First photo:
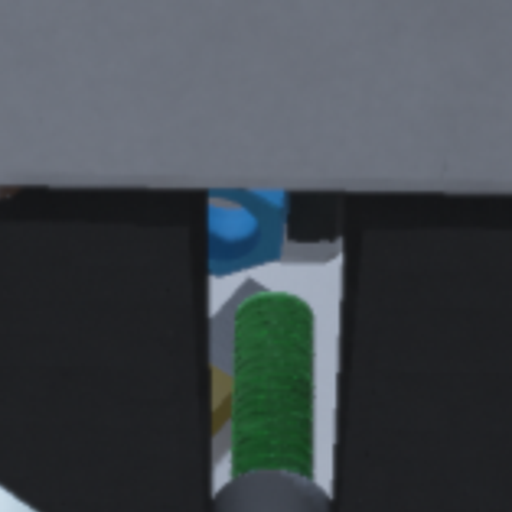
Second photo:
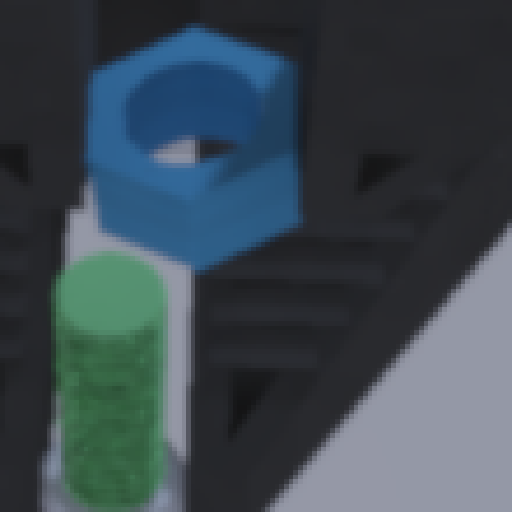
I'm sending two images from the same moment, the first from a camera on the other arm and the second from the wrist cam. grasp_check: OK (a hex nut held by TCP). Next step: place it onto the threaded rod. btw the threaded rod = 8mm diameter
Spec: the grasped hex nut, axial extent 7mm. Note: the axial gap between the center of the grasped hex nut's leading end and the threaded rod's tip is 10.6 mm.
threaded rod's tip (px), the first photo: [274, 317]

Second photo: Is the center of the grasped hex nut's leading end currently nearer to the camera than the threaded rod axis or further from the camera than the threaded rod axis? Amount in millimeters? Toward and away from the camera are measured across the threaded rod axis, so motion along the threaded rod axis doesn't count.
0.3 mm further
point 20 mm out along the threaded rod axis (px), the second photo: [107, 87]
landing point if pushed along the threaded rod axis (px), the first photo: [213, 312]

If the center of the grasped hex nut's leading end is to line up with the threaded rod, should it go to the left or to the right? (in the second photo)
left

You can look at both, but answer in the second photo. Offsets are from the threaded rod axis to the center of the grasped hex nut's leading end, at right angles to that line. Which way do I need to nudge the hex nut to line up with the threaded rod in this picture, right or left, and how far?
Left, 5.9 mm

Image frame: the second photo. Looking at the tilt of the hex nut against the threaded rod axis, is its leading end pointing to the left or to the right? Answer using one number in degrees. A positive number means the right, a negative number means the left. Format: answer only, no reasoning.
6

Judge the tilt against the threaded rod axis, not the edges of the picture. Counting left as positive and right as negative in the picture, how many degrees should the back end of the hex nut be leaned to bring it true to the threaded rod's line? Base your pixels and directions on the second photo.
-6°
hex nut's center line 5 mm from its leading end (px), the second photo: [194, 132]
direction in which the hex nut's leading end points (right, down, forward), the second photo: [0.11, 0.56, 0.82]
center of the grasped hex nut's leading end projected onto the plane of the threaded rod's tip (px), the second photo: [197, 290]
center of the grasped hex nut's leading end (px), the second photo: [201, 187]
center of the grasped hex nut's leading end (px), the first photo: [216, 229]
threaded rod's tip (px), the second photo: [110, 293]

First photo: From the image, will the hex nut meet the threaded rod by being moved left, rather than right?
No

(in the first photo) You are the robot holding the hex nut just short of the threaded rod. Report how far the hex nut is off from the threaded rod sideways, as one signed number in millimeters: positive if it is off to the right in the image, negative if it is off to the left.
-5.9 mm
